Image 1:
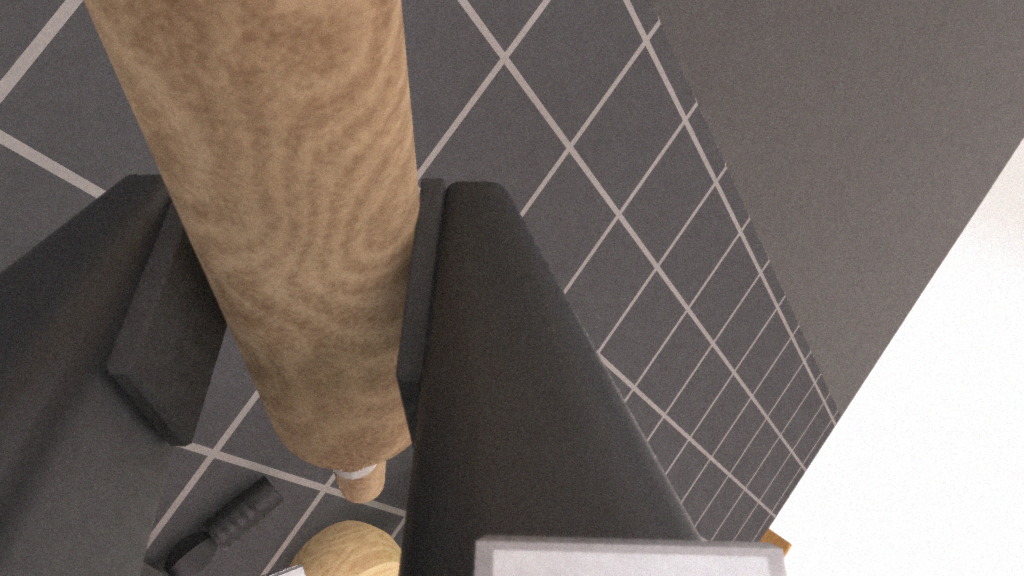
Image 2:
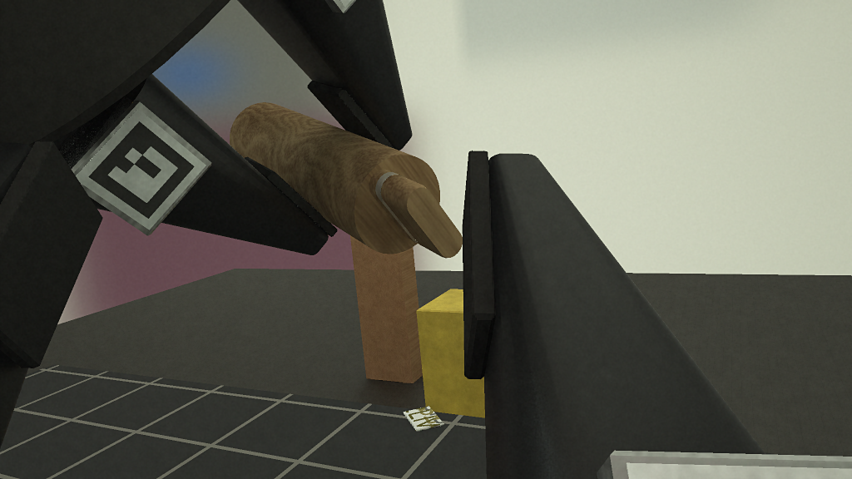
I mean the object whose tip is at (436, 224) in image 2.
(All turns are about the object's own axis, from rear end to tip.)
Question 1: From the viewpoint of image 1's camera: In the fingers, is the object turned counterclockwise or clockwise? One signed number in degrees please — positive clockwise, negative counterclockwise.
-4
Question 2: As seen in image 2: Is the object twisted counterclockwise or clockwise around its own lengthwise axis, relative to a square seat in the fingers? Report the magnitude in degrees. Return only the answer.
4 degrees clockwise
